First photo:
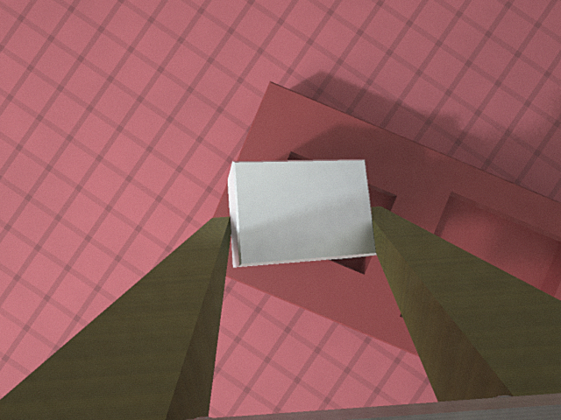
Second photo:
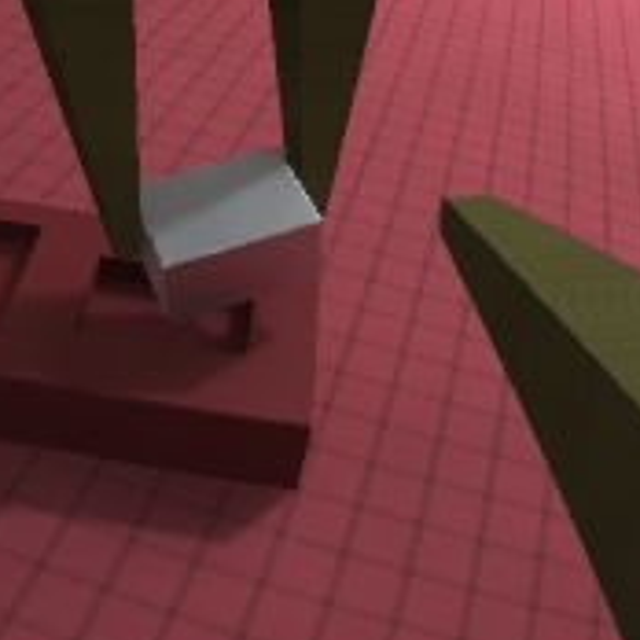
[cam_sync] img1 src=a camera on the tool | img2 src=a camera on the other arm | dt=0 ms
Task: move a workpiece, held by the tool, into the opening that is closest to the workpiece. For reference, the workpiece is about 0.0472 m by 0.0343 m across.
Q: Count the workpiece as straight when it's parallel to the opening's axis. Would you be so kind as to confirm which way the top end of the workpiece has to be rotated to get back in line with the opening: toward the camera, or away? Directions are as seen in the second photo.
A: Away

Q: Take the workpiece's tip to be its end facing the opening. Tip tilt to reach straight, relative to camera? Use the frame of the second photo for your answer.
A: 13.0° toward the camera.
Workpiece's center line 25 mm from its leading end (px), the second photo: (222, 204)
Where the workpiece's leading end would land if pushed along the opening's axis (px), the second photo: (221, 292)
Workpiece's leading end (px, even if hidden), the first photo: (288, 219)
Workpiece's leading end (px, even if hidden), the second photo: (225, 262)
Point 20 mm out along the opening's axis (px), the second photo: (175, 249)
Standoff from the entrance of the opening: 1.16 cm
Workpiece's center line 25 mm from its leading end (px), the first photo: (306, 209)
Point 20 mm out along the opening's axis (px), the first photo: (334, 212)

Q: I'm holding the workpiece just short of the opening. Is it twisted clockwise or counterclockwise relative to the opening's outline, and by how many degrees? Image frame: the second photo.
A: Counterclockwise, 26.5 degrees.

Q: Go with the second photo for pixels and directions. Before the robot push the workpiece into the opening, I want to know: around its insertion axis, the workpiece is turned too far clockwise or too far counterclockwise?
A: Too far counterclockwise
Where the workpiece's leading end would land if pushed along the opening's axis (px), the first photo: (288, 219)
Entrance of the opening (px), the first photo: (327, 212)

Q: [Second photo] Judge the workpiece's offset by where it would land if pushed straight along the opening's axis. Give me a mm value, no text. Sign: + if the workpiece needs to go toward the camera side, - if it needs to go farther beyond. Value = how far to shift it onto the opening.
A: 8.6

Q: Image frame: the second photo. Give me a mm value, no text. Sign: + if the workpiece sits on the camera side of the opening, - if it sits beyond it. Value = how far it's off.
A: -8.6
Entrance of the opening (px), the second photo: (169, 303)

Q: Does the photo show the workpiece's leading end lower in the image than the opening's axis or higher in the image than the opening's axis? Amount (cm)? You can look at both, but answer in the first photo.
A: Lower, 0.28 cm

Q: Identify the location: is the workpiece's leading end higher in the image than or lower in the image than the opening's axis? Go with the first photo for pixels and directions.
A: Lower
